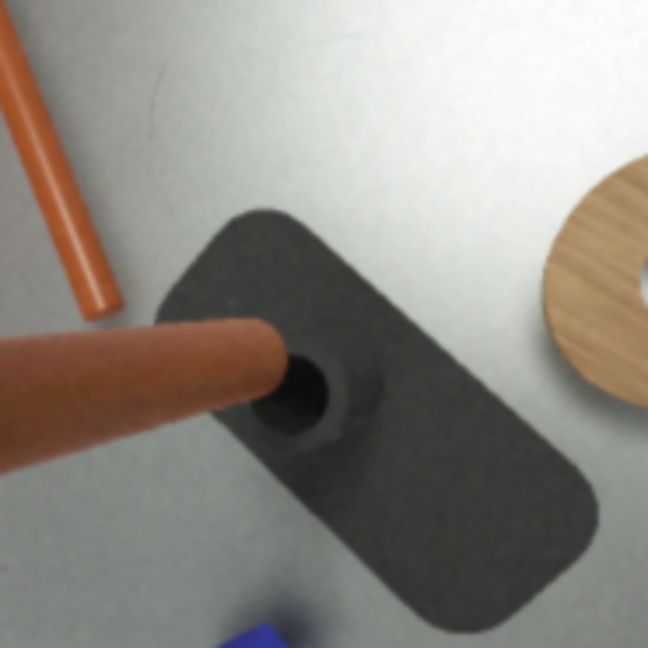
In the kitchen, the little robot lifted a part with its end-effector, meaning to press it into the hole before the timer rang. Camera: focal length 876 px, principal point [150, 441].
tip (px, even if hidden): [249, 358]
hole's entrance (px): [288, 394]
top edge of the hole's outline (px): [289, 354]
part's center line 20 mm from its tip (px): [177, 371]
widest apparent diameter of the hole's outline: 81 px
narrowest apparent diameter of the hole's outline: 80 px
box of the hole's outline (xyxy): [249, 354, 329, 435]
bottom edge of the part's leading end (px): [249, 394]
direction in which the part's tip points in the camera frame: [0.46, -0.15, 0.88]
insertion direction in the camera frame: [0.37, -0.09, 0.92]
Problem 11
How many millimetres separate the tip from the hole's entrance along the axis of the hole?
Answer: Hard to tell from nearly end-on: about 17 to 31 mm. A look from the side would settle it.
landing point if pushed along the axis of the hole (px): [296, 356]
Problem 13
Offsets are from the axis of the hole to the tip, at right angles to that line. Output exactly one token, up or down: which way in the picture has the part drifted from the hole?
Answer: up
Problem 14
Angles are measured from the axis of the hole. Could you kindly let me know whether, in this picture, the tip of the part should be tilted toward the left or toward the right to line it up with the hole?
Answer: The tip should be tilted toward the left.
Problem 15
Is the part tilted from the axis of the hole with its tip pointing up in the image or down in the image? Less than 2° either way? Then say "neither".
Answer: up
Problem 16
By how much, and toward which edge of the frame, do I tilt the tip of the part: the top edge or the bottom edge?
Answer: 4° toward the bottom edge
